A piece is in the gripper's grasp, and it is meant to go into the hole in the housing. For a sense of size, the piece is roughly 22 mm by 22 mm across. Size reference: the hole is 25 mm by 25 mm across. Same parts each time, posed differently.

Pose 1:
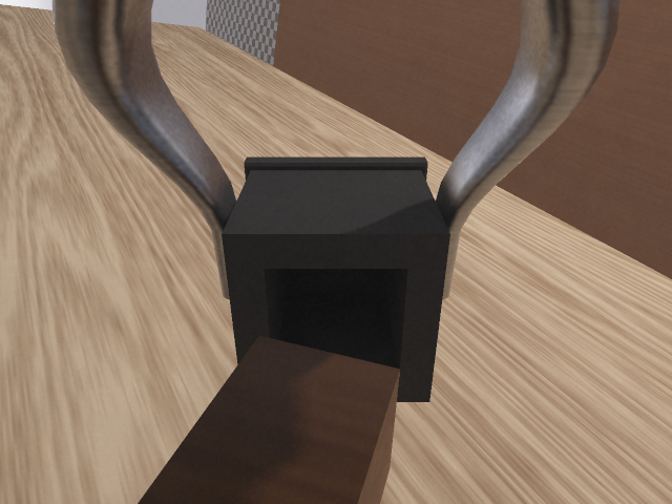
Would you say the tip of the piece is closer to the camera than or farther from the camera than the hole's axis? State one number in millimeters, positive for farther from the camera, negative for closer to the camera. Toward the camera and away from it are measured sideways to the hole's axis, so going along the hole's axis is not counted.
2.4
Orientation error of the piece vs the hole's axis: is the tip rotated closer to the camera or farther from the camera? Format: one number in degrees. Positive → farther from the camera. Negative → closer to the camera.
-2
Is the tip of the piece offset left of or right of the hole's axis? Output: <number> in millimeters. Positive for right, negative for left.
-1.5
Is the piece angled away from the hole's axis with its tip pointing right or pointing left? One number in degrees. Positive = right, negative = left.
19
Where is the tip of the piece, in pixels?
(326, 404)
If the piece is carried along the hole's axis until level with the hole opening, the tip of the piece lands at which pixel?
(328, 336)
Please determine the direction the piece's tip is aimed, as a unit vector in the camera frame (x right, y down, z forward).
[0.32, -0.48, 0.82]

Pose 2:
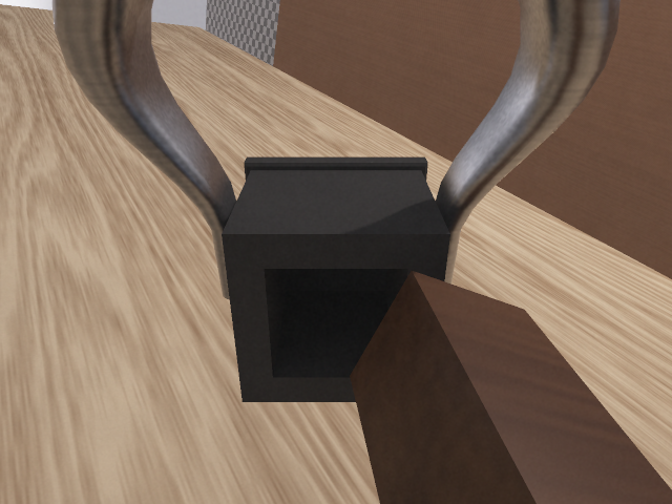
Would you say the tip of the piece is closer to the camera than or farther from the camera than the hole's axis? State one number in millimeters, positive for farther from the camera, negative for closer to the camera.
-0.9
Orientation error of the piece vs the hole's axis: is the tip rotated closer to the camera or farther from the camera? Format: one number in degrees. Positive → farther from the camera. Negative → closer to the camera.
-1
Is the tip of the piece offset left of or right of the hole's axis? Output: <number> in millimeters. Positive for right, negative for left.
17.1
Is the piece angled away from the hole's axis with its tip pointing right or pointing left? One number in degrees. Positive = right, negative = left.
-8
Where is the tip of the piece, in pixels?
(436, 342)
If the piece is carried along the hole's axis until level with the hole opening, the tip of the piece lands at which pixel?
(427, 311)
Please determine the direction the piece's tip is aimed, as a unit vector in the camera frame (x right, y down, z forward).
[-0.14, -0.48, 0.87]

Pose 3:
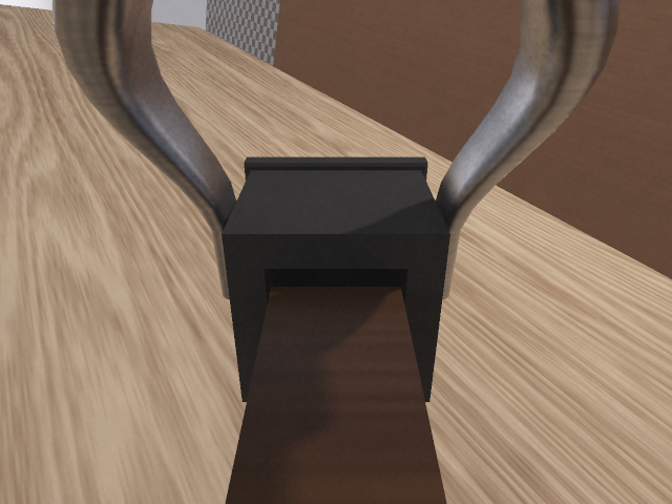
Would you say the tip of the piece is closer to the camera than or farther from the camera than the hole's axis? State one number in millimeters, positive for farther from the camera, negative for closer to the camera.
0.0
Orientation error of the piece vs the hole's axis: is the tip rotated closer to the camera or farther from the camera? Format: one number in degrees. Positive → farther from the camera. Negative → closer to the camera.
0
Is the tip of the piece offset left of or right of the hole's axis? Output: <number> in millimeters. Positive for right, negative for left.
0.0
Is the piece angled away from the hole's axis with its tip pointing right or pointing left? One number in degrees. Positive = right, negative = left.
0
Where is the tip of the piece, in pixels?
(336, 337)
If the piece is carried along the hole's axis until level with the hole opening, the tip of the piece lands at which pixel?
(336, 326)
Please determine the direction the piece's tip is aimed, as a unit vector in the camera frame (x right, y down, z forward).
[0.00, -0.48, 0.88]

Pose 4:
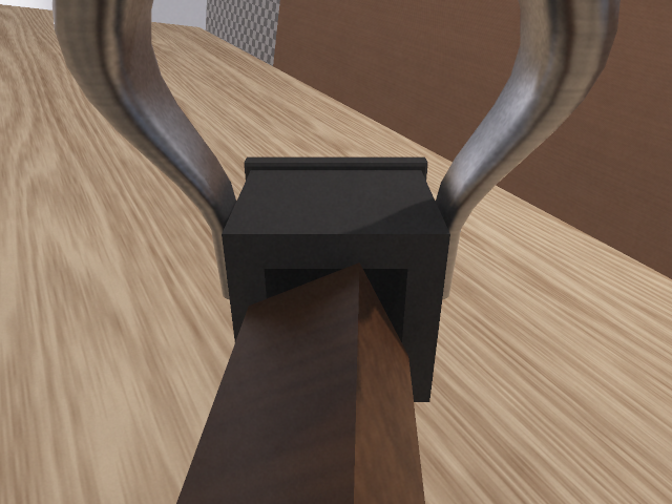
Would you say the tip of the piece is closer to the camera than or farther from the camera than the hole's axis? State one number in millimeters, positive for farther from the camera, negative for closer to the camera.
0.0
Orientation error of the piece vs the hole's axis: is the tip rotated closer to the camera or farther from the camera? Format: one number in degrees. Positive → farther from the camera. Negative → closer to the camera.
0
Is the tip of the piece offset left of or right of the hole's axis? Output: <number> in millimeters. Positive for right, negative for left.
-1.1
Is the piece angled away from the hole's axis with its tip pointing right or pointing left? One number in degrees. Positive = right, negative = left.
3
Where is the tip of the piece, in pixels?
(330, 331)
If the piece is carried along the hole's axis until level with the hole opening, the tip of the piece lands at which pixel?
(330, 326)
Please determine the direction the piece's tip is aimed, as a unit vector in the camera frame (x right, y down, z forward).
[0.05, -0.47, 0.88]

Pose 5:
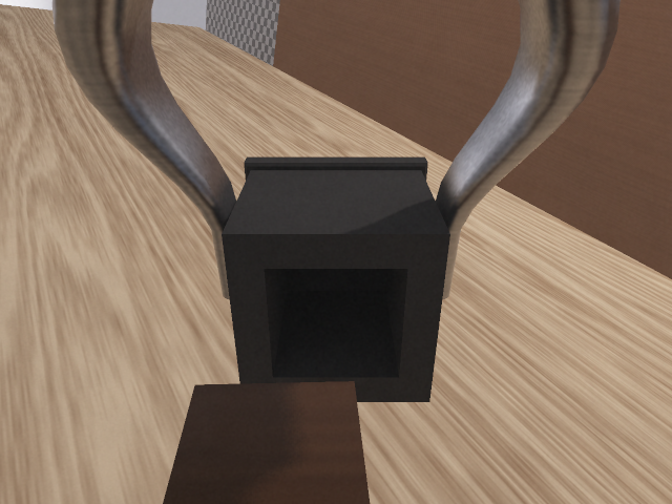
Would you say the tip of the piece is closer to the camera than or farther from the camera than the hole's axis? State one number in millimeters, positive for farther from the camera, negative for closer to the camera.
4.1
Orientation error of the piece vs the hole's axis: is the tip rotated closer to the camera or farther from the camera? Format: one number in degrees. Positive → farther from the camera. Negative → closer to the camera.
0
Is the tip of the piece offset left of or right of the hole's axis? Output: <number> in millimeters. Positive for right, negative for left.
-8.4
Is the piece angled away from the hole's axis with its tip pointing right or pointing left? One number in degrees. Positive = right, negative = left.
-3
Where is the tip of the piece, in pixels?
(277, 438)
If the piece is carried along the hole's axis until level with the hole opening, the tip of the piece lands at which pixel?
(290, 341)
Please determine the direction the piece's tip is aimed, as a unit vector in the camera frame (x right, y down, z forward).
[-0.06, -0.48, 0.88]
